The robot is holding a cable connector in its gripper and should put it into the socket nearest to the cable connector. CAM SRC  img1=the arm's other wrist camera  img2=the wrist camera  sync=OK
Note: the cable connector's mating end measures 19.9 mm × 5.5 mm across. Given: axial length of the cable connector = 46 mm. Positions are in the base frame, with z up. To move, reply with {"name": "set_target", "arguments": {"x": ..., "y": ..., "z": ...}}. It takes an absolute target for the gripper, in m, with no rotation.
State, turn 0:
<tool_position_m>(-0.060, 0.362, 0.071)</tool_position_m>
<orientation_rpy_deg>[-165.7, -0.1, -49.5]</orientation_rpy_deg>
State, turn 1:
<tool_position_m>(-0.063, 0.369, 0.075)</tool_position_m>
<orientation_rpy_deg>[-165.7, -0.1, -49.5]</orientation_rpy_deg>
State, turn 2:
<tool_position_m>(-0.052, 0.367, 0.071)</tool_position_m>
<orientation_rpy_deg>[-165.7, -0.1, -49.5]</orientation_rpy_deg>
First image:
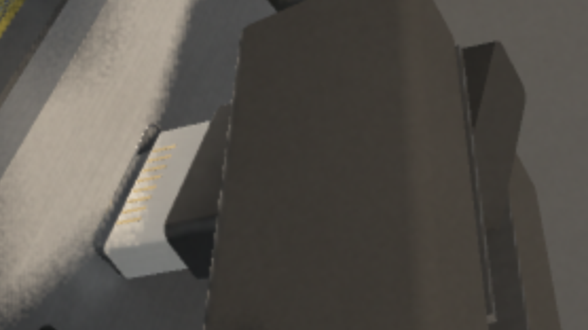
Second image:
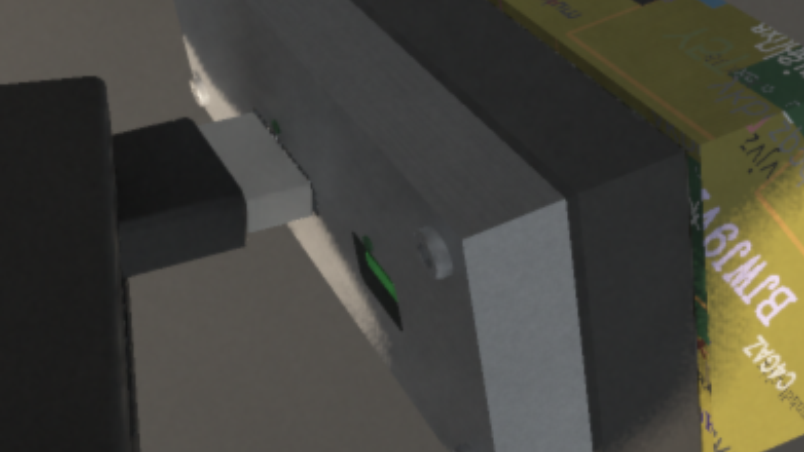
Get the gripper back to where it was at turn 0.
{"name": "set_target", "arguments": {"x": -0.060, "y": 0.362, "z": 0.071}}
